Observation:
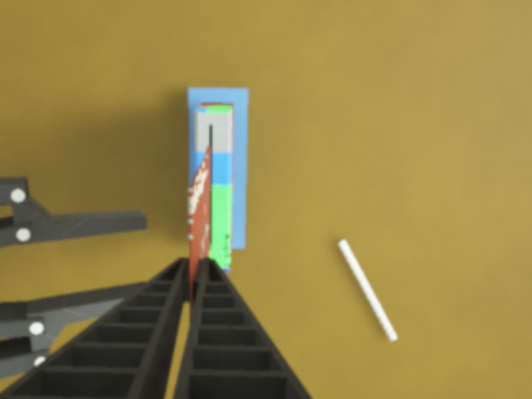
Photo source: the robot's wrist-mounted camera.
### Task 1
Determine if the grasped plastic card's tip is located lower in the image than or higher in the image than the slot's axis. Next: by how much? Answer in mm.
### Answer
7 mm lower
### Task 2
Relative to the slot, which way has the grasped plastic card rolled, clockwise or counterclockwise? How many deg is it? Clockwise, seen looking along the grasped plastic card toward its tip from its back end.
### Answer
0°
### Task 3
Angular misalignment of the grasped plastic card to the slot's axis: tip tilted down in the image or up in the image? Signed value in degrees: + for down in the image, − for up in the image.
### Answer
0
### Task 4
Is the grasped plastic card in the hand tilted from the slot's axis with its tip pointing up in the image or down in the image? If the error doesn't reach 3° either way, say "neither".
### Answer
neither
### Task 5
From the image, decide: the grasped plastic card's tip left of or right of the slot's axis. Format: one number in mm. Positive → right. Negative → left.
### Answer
0
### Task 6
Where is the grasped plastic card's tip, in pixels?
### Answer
x=209, y=210
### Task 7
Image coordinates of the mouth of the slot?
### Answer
x=210, y=189
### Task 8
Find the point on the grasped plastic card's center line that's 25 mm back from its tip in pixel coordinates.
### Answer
x=205, y=227
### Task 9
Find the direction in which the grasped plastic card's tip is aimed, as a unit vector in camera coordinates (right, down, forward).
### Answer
[0.03, -0.25, 0.97]
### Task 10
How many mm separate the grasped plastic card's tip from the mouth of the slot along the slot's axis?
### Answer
Unclear when looking along the axis: roughly 0 to 21 mm. A look from the side would settle it.
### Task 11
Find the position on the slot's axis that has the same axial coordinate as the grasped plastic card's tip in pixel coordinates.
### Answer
x=209, y=192
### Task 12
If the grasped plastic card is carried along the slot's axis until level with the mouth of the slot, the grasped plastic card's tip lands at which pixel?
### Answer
x=210, y=206
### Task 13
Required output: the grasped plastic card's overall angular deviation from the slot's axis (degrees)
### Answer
0
